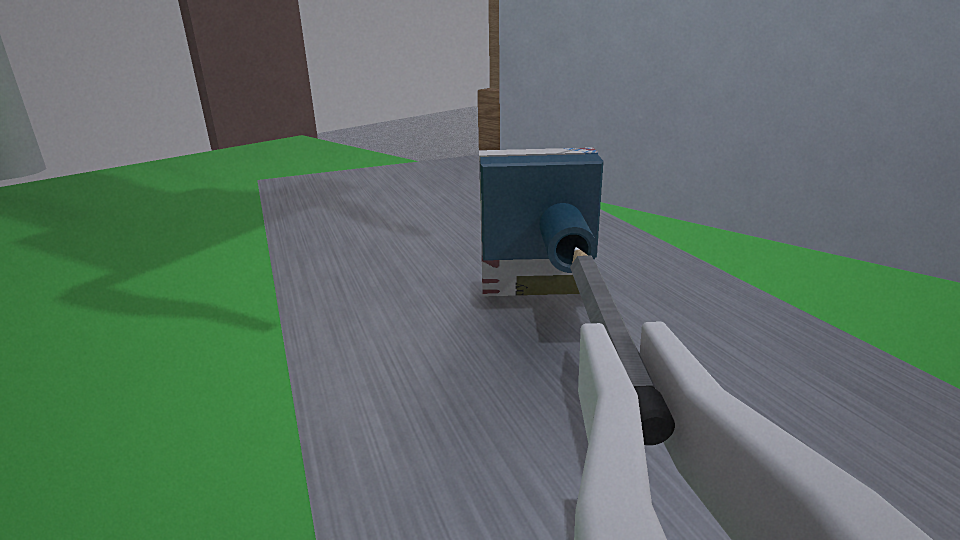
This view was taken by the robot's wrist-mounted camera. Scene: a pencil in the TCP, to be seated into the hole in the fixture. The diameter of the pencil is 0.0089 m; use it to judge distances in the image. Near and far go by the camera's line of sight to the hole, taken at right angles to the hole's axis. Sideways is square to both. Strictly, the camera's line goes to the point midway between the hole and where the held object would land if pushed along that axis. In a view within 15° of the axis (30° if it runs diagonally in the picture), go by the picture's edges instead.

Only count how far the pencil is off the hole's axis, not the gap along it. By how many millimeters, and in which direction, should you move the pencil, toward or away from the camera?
2.7 mm away from the camera
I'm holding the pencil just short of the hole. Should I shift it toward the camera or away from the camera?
I should shift it away from the camera.
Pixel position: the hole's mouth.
[572, 250]
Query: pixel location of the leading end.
[576, 248]
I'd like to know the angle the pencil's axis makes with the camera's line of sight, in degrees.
24.2°
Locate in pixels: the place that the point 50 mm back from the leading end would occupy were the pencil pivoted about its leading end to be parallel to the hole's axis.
[607, 319]
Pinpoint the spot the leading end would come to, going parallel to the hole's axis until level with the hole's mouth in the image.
[573, 242]
